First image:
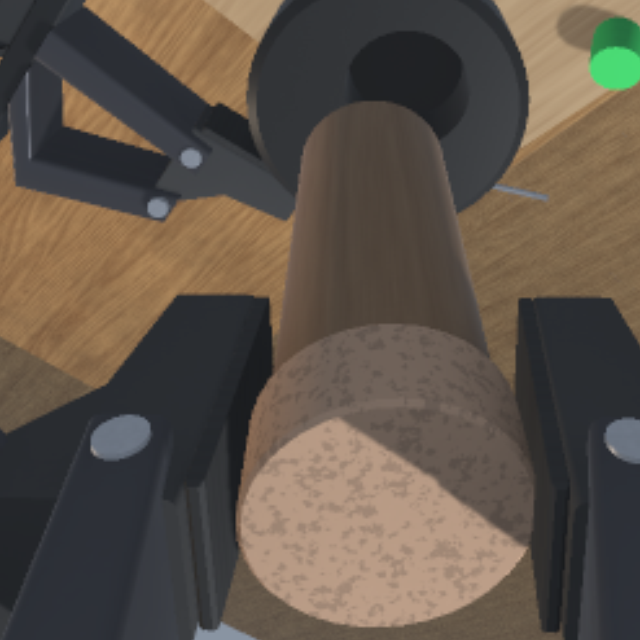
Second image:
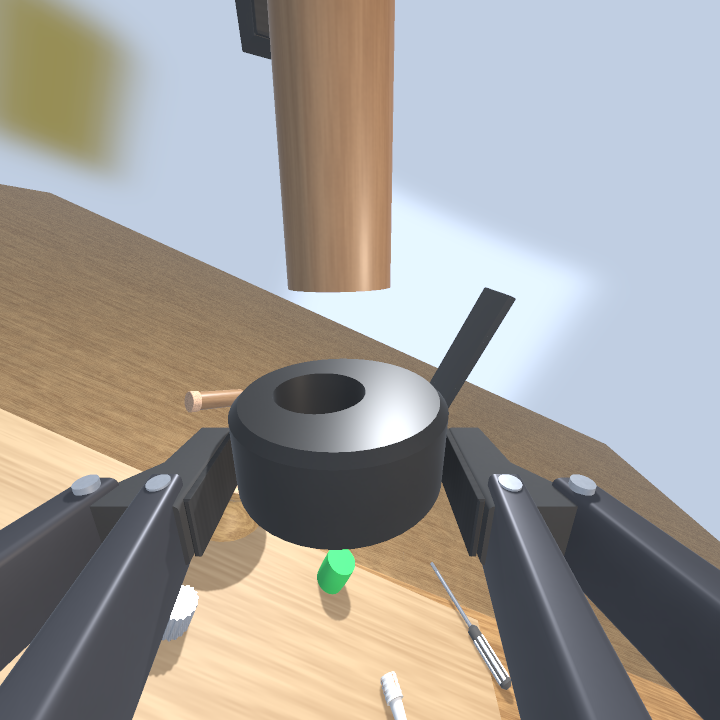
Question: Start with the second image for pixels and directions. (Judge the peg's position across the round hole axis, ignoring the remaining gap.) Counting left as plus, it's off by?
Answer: -5.9 mm
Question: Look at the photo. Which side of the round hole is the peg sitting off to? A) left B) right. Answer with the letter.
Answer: B
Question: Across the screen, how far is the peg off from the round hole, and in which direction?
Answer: 5.9 mm to the right
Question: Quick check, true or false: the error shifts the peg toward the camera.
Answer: True
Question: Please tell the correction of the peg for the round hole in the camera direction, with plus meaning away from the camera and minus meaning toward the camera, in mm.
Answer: +4.0 mm
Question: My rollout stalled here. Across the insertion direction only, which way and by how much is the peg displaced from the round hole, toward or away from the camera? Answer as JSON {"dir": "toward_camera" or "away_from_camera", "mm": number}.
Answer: {"dir": "toward_camera", "mm": 4.0}
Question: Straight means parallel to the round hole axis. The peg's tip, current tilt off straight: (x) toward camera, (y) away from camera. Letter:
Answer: x
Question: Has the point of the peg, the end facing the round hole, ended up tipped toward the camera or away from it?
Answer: Toward the camera
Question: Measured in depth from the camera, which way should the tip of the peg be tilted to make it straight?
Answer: Away from the camera
